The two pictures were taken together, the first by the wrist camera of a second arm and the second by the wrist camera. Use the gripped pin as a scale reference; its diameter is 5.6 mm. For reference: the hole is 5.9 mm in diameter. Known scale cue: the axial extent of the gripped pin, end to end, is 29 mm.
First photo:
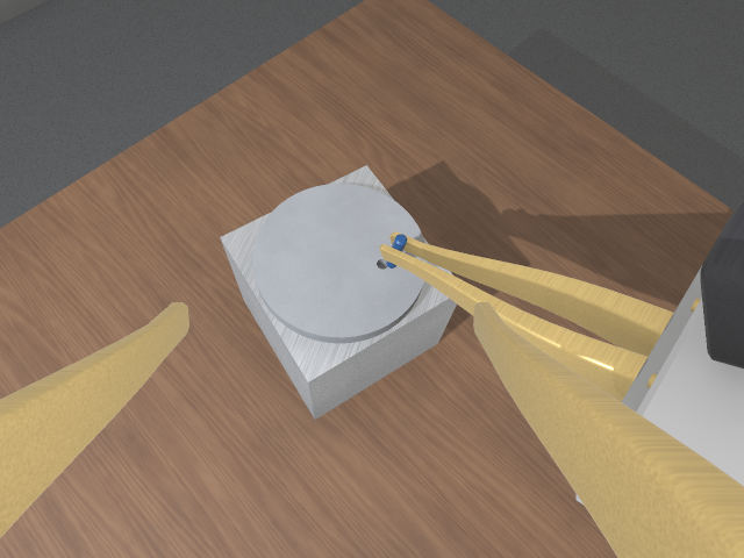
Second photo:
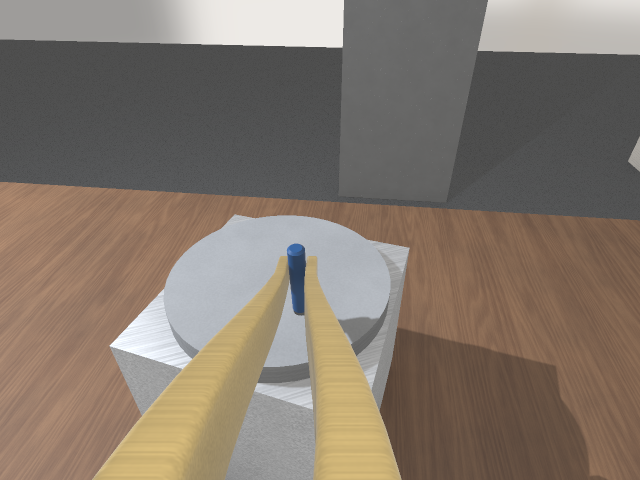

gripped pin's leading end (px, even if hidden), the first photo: [391, 263]
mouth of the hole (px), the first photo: [382, 264]
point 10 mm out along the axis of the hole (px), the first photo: [383, 254]
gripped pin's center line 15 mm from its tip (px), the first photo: [396, 251]
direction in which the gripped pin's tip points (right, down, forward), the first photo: [-0.11, 0.37, 0.92]
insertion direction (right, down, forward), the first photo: [-0.04, 0.44, 0.90]
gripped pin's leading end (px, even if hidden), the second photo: [300, 308]
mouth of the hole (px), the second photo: [301, 309]
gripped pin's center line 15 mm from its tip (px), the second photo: [298, 279]
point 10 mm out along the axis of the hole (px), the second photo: [300, 290]
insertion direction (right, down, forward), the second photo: [0.00, 0.81, 0.59]
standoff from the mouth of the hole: 6 mm
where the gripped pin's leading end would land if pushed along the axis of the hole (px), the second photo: [301, 320]
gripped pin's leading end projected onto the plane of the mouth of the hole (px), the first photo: [390, 269]

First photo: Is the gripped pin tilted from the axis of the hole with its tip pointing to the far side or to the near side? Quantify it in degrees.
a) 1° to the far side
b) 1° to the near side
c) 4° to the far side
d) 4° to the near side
c

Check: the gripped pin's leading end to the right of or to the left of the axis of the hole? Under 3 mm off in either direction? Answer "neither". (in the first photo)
right

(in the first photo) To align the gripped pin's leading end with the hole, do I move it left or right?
left

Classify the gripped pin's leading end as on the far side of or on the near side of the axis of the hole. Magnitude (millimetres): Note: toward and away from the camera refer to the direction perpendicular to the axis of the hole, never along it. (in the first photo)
2 mm to the near side

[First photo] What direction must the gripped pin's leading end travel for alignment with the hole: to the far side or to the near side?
far side

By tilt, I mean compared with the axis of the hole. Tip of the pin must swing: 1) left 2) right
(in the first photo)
2

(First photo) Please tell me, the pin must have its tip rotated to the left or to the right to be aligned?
To the right.

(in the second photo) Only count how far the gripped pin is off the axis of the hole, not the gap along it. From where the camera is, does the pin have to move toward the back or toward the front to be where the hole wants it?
back

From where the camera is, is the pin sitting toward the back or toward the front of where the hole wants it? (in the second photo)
front
